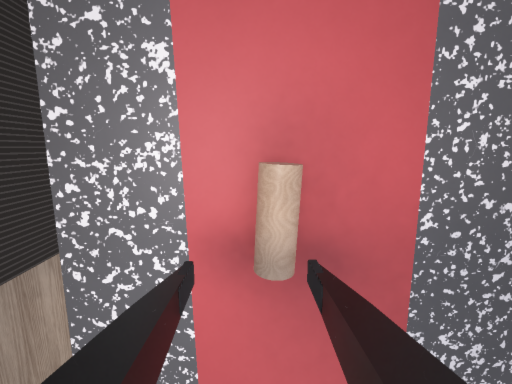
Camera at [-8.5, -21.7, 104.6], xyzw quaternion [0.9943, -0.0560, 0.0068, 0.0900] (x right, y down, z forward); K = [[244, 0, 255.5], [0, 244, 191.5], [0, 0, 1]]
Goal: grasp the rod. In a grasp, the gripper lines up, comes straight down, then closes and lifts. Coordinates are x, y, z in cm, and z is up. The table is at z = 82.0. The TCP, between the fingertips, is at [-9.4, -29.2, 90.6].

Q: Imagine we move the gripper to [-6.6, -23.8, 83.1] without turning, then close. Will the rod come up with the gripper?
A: Yes

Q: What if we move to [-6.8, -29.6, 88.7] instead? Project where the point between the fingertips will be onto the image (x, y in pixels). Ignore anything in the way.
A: [287, 258]

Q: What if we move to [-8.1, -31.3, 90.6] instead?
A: [275, 299]

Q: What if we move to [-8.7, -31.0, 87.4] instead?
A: [262, 270]

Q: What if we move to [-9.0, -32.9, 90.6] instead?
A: [262, 323]

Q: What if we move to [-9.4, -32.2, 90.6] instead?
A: [256, 314]

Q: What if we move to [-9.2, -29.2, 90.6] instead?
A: [253, 271]

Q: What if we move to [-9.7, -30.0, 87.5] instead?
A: [247, 261]

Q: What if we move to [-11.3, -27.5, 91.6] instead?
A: [213, 256]
